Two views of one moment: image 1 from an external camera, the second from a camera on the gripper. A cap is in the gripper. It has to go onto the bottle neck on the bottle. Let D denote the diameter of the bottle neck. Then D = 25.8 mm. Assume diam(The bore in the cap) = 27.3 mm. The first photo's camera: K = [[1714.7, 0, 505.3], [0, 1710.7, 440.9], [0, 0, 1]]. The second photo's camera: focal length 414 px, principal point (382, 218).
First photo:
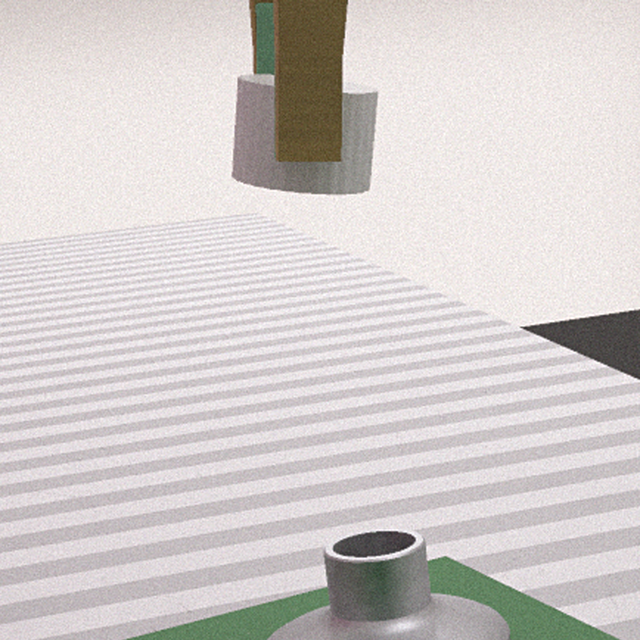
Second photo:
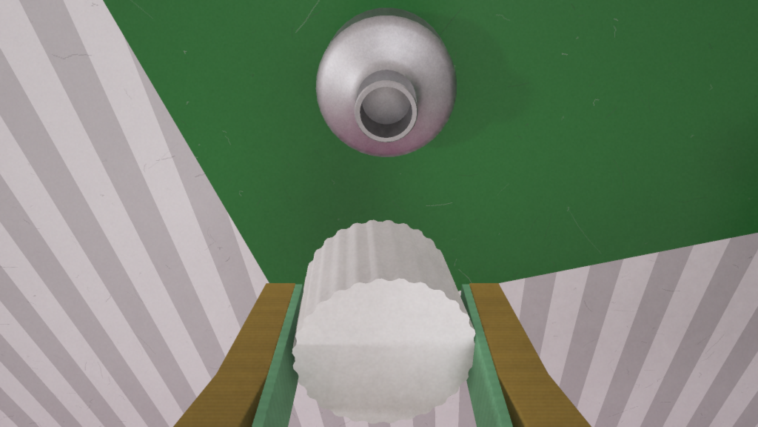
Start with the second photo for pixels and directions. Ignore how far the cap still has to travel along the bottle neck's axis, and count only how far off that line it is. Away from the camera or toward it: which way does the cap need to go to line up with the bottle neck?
toward
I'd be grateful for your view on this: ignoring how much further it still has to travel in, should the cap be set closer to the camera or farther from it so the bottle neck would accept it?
closer
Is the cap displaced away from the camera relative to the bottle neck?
Yes
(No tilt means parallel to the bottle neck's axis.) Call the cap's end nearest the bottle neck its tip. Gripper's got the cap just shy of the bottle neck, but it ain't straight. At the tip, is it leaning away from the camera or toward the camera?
Away
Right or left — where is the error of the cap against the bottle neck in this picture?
Left
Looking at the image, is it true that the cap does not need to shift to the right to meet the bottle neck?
No
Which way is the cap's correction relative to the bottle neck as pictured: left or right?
Right
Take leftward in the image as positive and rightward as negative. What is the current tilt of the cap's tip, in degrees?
5°
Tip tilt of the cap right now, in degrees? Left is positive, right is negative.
+5°
